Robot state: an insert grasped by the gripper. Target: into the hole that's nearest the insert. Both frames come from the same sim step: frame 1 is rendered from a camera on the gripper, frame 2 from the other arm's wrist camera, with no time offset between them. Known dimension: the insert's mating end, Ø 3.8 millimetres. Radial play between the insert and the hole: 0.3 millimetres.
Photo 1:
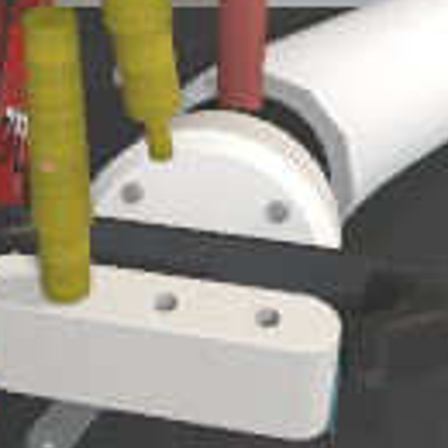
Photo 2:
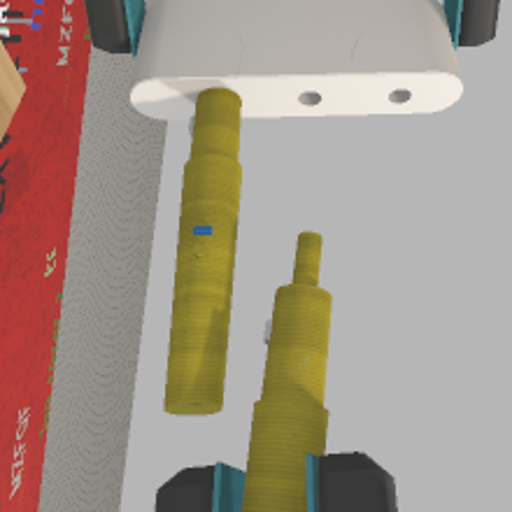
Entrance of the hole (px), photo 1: (164, 302)
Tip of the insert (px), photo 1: (161, 155)
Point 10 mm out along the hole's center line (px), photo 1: (164, 255)
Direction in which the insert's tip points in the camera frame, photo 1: [0.13, 0.88, 0.45]
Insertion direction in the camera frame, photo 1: [0.00, 0.89, 0.46]
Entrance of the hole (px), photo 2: (310, 98)
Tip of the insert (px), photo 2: (310, 236)
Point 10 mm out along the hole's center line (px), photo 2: (311, 143)
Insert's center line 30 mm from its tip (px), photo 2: (284, 468)
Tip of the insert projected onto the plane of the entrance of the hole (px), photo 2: (305, 93)
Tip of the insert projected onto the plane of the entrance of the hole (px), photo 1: (161, 294)
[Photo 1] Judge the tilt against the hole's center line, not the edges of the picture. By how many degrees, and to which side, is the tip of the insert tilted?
7.8° to the right
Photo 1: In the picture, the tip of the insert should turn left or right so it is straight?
left
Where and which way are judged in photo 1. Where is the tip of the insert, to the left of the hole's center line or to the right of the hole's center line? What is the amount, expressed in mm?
Left, 0.5 mm
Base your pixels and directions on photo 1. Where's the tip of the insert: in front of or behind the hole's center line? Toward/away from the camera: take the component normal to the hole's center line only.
Behind
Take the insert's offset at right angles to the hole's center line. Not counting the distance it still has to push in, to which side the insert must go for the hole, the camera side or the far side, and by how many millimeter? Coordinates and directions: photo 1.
To the camera side, 1.7 mm.
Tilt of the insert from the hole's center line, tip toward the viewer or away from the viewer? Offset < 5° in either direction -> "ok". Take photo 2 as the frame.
ok
